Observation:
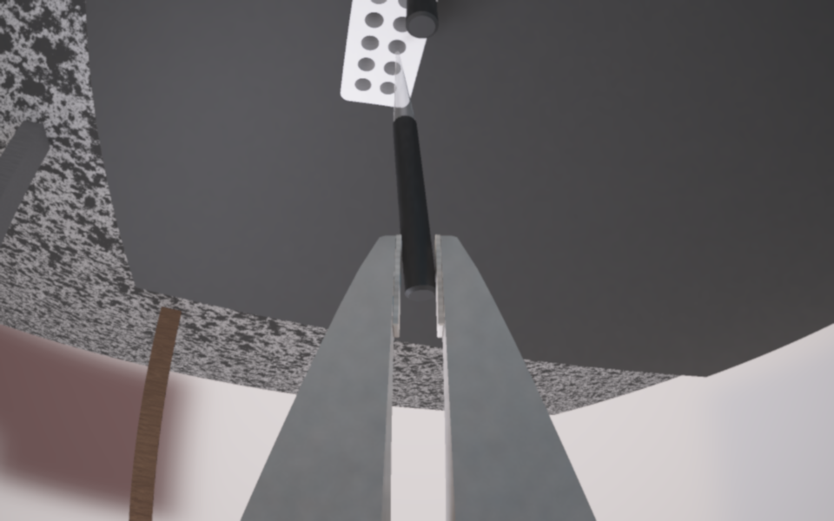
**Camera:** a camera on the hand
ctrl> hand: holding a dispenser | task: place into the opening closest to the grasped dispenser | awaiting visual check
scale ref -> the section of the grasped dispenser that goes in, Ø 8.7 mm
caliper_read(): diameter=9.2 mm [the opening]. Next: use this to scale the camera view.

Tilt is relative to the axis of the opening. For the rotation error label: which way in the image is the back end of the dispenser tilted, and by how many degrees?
Right, 5°
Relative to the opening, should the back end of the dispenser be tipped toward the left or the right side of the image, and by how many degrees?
Toward the left side, 5 degrees
